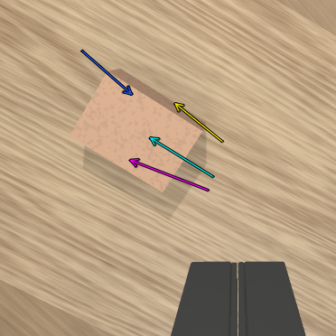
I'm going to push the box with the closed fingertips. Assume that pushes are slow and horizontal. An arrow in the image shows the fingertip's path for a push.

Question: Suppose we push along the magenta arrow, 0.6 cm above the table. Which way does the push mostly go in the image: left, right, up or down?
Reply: left

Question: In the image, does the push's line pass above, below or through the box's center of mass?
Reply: Below it

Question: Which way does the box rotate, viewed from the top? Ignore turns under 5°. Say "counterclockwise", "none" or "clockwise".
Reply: clockwise
